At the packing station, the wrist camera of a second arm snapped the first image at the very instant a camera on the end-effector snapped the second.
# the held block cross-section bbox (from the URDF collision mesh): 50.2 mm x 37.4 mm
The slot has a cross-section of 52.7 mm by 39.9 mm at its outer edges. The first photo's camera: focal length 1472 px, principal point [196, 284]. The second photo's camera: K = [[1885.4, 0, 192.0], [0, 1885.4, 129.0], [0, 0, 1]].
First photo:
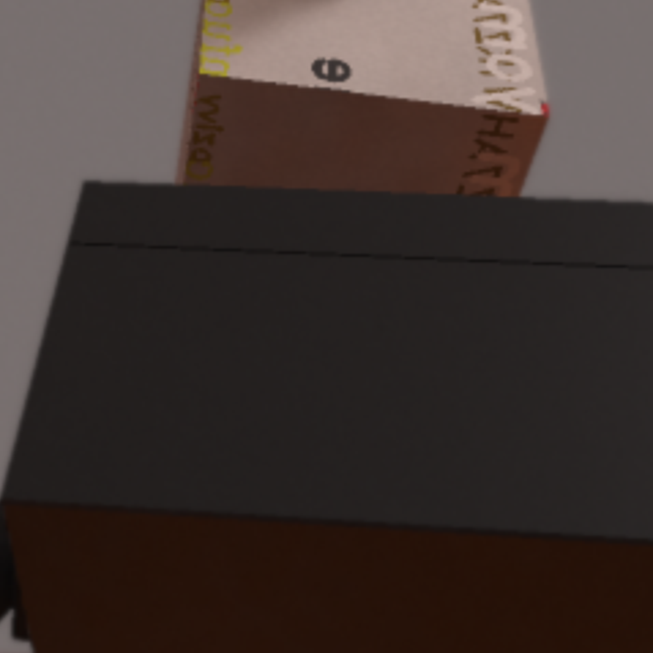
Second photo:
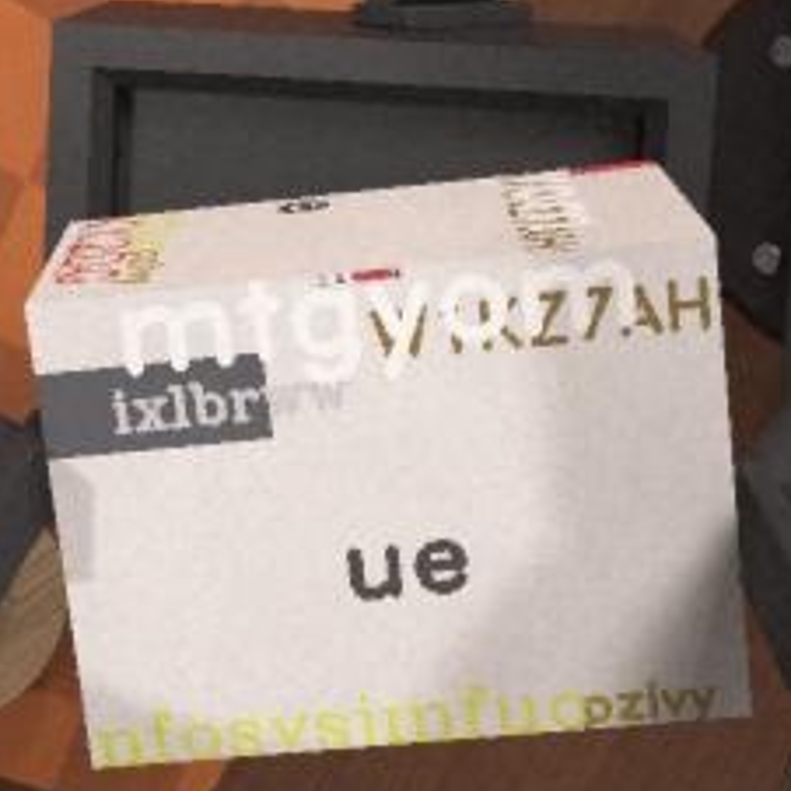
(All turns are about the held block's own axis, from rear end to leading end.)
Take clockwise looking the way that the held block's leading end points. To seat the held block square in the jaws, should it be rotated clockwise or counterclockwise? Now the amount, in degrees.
clockwise, 9°
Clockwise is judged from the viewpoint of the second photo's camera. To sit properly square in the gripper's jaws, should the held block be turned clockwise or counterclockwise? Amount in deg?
clockwise, 9°
